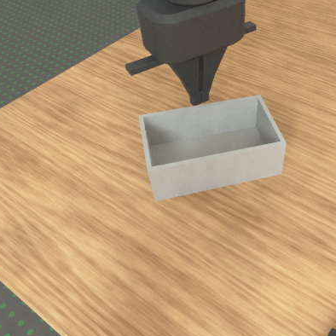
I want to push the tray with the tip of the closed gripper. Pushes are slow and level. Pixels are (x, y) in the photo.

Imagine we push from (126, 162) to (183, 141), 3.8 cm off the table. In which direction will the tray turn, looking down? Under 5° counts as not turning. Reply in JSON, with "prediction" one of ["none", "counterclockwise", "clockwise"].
{"prediction": "none"}

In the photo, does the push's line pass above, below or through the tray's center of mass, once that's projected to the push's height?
Through it

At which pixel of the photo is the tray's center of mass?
(210, 148)

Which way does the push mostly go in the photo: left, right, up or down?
right
